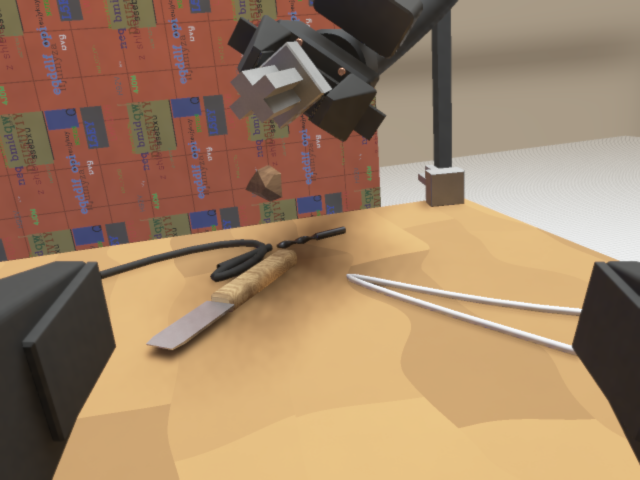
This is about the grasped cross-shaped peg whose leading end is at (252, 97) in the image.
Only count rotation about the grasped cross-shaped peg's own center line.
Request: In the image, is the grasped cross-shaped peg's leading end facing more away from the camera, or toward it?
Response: Toward
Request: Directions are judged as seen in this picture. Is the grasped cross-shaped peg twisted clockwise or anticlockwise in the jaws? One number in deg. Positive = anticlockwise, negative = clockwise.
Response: -19
